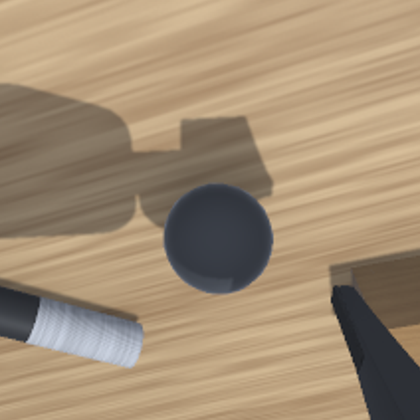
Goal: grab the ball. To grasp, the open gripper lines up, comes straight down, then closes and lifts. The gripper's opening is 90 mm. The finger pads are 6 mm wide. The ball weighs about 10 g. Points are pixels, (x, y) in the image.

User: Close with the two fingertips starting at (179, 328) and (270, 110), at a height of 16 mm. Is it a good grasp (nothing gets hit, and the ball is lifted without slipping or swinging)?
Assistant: Yes
